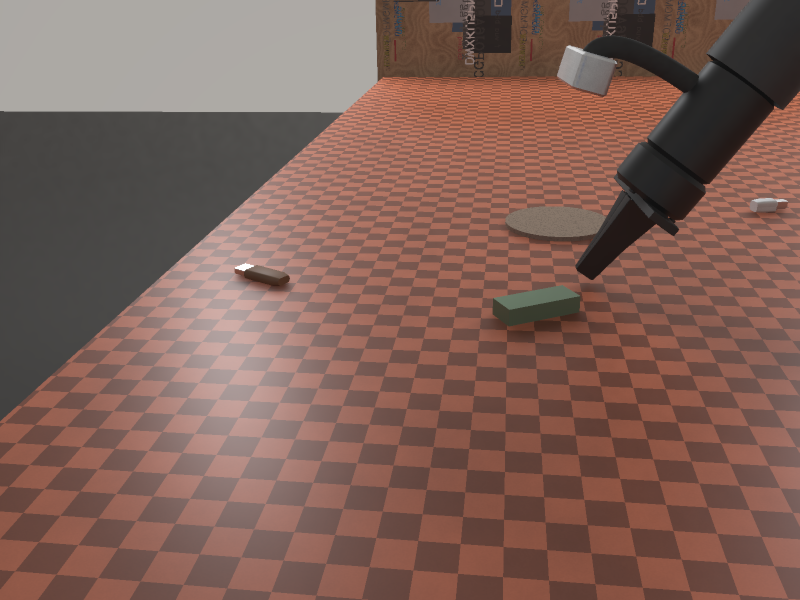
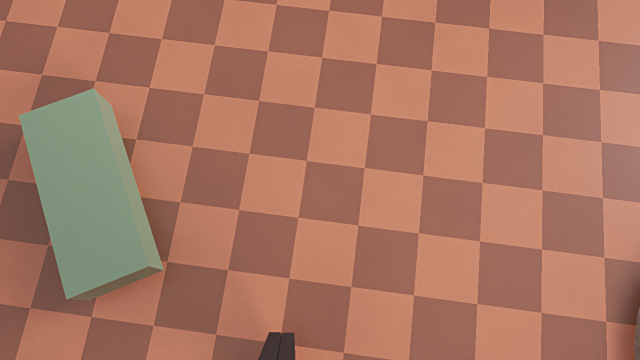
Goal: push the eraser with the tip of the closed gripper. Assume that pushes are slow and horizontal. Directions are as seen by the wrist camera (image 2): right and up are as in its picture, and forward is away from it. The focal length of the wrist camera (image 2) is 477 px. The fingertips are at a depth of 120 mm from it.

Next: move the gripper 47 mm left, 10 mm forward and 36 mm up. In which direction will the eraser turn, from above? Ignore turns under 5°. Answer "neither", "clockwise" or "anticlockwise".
clockwise
